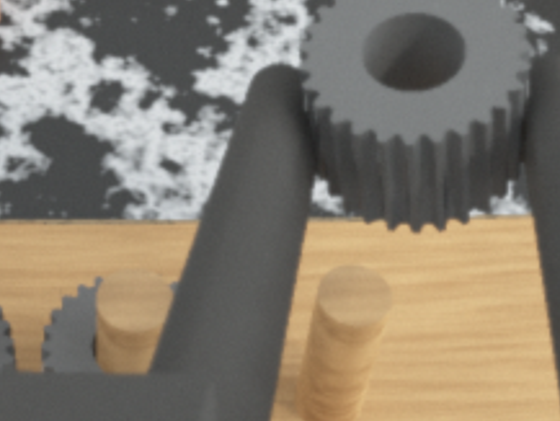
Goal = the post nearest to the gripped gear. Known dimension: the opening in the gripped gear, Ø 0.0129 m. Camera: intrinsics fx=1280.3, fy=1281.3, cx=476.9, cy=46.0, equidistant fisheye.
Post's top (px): (355, 295)
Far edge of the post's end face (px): (363, 266)
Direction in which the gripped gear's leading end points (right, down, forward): [0.00, 0.66, 0.75]
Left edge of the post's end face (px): (318, 284)
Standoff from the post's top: 31 mm
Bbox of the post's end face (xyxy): [317, 264, 392, 326]
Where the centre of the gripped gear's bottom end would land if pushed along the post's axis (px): (381, 279)
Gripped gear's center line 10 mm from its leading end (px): (416, 96)
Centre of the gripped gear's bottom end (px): (419, 144)
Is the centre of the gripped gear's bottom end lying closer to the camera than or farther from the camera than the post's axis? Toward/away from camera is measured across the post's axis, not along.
Farther
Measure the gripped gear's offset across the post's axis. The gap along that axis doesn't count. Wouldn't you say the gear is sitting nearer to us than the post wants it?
No
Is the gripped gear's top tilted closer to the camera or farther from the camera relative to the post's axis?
Closer
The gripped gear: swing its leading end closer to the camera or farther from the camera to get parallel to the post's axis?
Closer
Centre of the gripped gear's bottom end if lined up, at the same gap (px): (390, 159)
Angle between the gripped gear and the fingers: 61.2°
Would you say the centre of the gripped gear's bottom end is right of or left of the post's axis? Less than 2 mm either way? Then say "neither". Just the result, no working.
Right
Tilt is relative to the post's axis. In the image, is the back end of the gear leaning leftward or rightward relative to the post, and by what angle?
Leftward, 11.6°
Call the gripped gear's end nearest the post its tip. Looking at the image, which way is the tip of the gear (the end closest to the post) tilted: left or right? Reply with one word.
right
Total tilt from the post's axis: 14.2°
